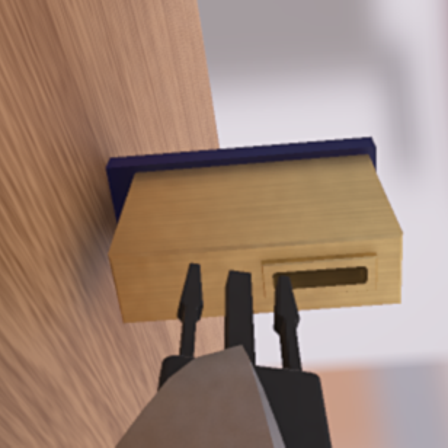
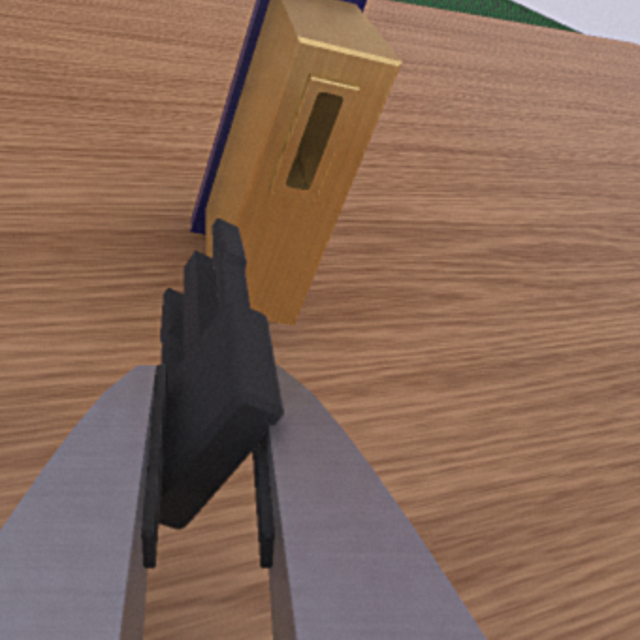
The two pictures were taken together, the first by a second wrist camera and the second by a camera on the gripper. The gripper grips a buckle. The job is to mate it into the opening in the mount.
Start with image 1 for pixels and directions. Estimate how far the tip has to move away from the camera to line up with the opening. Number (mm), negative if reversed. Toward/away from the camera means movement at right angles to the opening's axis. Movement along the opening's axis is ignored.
24
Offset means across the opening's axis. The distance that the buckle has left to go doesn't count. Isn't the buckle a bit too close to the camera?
Yes
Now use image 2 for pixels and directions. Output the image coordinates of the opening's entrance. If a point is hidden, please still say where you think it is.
(313, 142)
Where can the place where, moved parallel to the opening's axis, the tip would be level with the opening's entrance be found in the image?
(200, 195)
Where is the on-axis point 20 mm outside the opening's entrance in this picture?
(329, 189)
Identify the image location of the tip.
(200, 262)
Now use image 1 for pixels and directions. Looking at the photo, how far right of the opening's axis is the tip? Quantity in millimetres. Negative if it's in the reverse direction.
-21
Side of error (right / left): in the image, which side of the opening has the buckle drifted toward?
Left
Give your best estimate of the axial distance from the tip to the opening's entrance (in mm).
25 mm
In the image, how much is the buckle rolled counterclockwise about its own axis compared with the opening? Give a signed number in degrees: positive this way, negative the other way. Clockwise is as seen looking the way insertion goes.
-16
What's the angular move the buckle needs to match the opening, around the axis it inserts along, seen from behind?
16 degrees counterclockwise
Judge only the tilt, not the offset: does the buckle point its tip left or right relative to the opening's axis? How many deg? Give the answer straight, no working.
left, 1°
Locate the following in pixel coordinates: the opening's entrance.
(320, 278)
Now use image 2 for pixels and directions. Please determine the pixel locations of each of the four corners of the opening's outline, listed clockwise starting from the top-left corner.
(318, 90), (344, 96), (309, 191), (284, 186)
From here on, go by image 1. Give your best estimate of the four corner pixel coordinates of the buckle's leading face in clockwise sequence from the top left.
(189, 262), (290, 276), (284, 294), (185, 280)
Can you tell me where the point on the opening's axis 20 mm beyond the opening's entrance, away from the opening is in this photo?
(330, 331)
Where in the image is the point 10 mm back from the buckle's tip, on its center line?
(238, 311)
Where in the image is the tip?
(237, 278)
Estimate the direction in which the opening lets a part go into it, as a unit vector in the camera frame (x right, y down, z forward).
[0.00, -0.39, 0.92]
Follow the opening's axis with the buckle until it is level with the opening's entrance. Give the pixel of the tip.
(238, 217)
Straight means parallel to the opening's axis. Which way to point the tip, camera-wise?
Away from the camera.
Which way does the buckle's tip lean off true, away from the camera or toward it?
Toward
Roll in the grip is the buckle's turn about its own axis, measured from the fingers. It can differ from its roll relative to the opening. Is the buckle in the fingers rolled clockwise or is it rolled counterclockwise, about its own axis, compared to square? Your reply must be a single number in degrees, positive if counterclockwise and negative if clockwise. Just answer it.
-31
